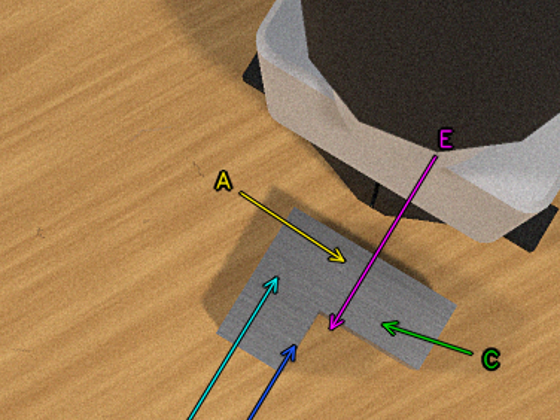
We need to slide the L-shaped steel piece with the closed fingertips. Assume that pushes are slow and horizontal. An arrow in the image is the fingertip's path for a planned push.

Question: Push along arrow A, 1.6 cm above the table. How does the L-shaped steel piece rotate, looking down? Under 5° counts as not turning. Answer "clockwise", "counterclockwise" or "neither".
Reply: clockwise
